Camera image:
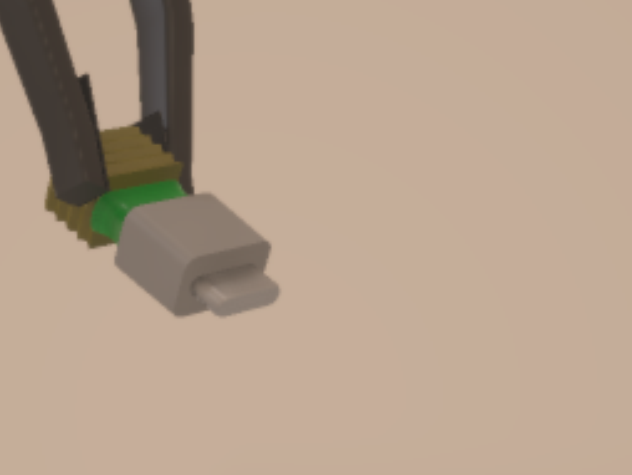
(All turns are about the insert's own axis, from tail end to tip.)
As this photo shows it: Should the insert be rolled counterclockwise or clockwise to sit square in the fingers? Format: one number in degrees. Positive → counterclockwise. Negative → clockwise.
-27

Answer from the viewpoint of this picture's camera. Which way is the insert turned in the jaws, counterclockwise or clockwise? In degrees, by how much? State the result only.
27° counterclockwise

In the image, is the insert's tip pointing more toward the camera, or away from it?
Toward
